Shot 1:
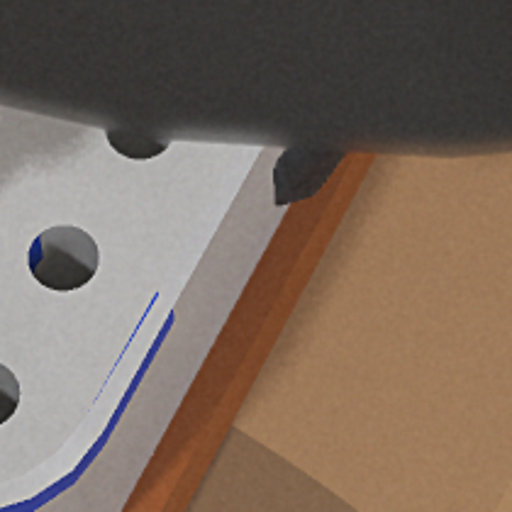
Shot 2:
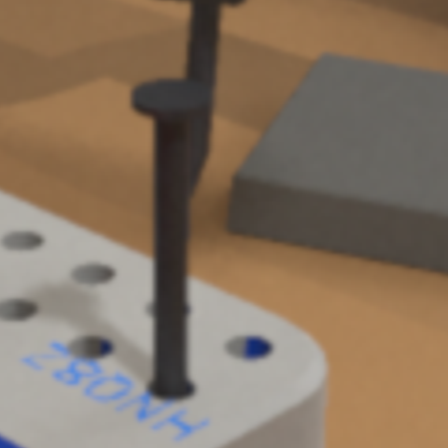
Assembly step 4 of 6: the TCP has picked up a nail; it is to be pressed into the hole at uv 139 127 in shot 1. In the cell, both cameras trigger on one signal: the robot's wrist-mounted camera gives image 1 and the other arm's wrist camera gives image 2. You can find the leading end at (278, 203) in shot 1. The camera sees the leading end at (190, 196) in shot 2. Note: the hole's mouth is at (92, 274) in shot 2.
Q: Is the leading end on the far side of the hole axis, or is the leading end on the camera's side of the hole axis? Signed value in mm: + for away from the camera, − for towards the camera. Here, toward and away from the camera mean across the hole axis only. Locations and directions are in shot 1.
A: -7.7
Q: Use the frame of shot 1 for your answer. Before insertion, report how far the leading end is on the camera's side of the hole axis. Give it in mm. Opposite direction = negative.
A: 7.7
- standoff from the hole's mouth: 5.8 mm
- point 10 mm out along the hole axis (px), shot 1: (137, 65)
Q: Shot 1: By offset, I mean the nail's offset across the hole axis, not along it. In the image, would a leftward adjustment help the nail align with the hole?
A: Yes
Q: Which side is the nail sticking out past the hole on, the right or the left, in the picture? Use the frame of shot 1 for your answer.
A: right
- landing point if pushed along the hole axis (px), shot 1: (274, 235)
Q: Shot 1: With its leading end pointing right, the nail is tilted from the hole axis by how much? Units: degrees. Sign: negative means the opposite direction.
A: -13
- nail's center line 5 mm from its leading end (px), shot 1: (298, 175)
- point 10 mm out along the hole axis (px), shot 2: (91, 187)
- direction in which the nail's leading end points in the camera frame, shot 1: [-0.32, 0.32, 0.89]
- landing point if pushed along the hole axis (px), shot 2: (190, 245)
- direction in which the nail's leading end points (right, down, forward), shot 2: [-0.07, 0.97, 0.21]
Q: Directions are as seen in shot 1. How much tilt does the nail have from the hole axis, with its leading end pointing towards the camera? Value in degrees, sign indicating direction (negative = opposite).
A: 0
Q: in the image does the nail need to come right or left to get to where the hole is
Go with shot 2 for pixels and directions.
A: left
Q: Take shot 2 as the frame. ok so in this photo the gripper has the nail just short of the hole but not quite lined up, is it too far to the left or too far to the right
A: too far to the right
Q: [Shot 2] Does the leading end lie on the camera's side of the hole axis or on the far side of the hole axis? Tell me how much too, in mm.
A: far side, 6.5 mm
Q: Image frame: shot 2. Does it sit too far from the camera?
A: Yes.
